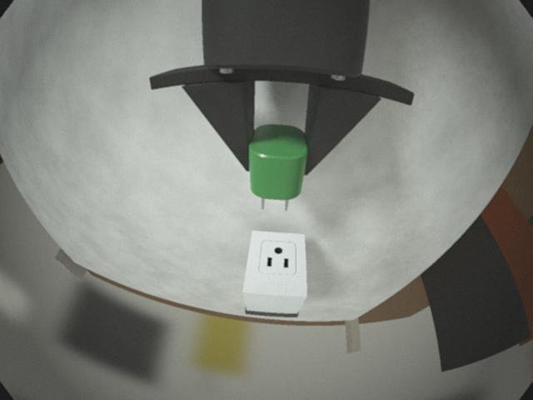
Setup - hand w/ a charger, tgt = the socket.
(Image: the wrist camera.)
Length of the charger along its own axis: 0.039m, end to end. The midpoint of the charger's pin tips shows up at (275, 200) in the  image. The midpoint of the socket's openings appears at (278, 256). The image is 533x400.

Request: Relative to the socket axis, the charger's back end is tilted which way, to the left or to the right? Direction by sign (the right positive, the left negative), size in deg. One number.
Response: 0
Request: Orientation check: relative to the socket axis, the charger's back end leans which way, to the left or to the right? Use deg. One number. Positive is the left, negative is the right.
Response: 0
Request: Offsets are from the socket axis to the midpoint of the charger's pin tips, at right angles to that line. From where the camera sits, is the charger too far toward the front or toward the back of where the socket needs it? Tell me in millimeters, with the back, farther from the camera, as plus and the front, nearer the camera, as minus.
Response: +2 mm
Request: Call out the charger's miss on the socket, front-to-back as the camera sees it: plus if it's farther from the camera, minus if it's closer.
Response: +2 mm
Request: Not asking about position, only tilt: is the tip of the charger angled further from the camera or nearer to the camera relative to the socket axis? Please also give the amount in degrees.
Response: 0°
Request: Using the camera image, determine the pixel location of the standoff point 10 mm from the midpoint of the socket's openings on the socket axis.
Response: (279, 249)
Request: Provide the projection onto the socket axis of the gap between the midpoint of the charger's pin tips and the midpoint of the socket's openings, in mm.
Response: 57
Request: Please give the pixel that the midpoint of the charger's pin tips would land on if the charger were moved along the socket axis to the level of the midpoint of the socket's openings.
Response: (271, 253)
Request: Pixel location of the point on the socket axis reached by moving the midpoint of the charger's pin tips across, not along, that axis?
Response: (284, 203)
